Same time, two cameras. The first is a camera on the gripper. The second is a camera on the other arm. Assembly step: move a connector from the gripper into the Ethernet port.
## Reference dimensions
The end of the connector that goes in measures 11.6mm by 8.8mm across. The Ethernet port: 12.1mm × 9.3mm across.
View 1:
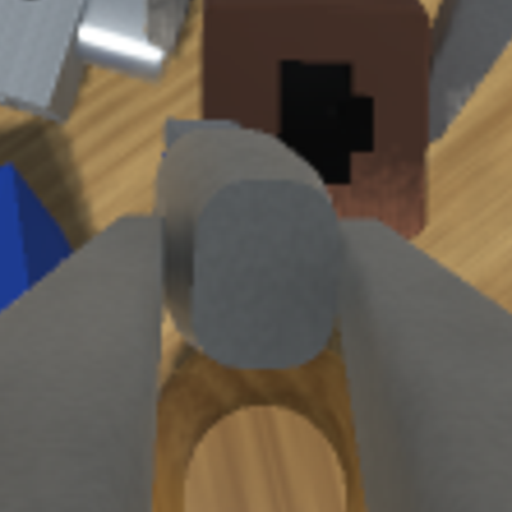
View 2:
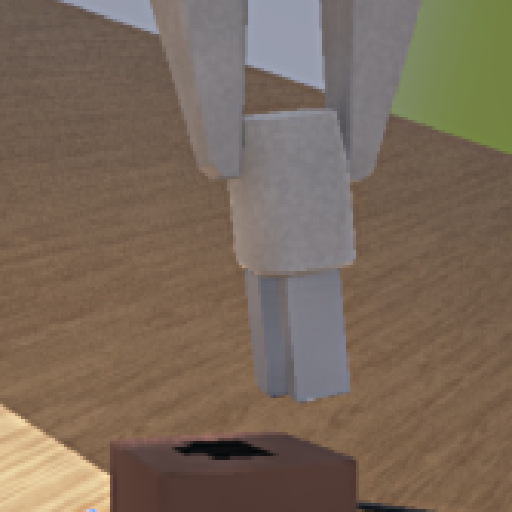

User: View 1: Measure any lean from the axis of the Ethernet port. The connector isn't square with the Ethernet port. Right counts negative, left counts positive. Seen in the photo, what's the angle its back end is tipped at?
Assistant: -10°
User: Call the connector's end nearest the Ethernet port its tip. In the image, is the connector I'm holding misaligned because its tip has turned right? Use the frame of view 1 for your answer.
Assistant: No
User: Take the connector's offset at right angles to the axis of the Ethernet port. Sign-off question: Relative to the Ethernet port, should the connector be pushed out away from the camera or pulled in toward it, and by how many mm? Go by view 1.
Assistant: In toward the camera, 2.5 mm
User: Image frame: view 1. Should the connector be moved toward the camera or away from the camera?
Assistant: toward the camera
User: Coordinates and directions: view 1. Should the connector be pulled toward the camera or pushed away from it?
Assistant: pulled
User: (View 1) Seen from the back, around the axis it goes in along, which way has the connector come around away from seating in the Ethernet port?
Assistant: Clockwise
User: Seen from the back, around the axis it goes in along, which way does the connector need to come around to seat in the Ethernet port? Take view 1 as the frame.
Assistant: Counterclockwise
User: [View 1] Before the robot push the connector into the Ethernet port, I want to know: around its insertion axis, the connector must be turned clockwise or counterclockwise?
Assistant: Counterclockwise
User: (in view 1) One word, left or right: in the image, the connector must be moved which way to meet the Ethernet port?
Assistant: right
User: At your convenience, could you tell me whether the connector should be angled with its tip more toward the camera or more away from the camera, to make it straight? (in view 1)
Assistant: Toward
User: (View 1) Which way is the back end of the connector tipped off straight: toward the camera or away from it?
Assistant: The back end is tipped toward the camera.
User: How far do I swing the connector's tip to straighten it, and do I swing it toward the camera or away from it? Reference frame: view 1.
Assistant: 9°, toward the camera
